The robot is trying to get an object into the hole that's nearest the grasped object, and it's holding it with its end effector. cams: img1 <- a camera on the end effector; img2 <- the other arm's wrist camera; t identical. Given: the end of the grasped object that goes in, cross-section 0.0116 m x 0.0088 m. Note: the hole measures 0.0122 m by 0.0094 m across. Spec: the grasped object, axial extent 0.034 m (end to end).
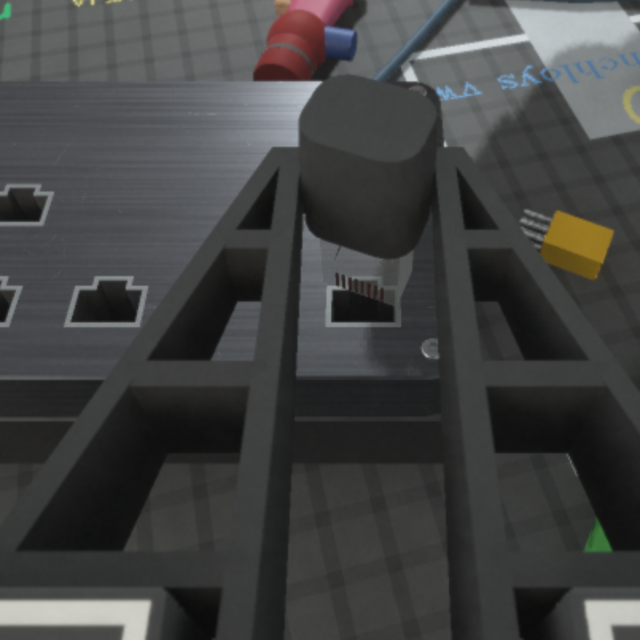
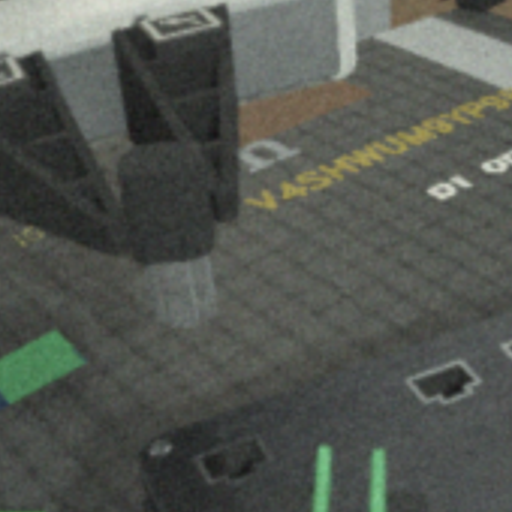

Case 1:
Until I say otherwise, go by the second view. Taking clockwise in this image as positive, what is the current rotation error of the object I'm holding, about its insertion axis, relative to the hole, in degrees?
+22°

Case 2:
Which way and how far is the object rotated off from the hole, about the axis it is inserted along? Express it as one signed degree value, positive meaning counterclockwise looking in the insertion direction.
-22°

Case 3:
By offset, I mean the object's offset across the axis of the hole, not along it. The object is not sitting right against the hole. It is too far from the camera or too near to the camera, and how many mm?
Too far from the camera, by 12.6 mm.

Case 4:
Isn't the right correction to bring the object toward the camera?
Yes

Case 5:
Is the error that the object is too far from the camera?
Yes

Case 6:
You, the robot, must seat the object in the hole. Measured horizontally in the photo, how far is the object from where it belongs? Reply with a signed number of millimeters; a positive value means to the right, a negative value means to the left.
-3.9 mm

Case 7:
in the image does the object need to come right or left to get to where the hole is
right
